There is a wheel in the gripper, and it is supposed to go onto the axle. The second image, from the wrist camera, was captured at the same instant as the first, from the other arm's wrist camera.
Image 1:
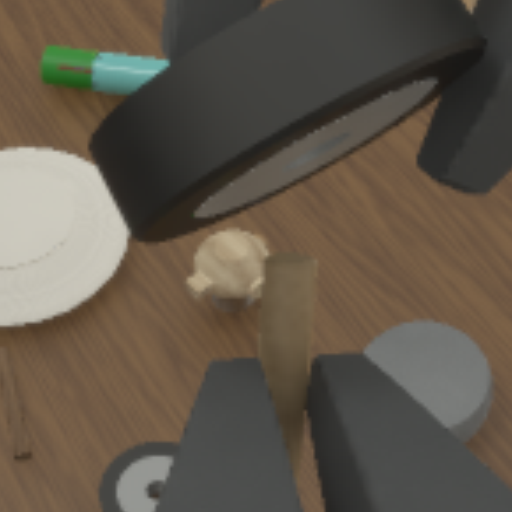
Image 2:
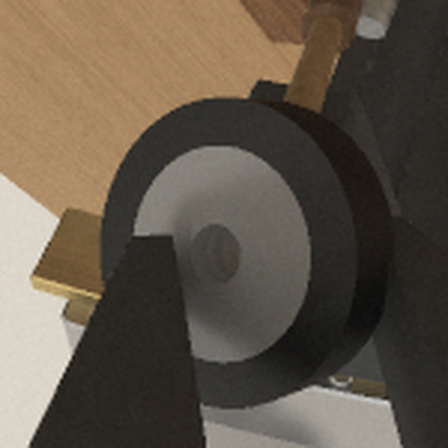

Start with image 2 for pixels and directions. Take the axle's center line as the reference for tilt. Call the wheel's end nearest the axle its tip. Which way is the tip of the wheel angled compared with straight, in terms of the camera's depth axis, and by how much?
Away from the camera, 17°
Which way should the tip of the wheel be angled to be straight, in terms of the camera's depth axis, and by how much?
Toward the camera, 17°
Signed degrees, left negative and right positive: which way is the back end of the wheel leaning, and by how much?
-31°
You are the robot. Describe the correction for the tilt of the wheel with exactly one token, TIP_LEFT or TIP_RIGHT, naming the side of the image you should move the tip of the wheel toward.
TIP_LEFT
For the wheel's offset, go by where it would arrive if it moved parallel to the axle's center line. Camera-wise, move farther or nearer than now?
Nearer
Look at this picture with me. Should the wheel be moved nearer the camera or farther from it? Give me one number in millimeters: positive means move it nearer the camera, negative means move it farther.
+10.8 mm
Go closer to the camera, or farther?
Closer.
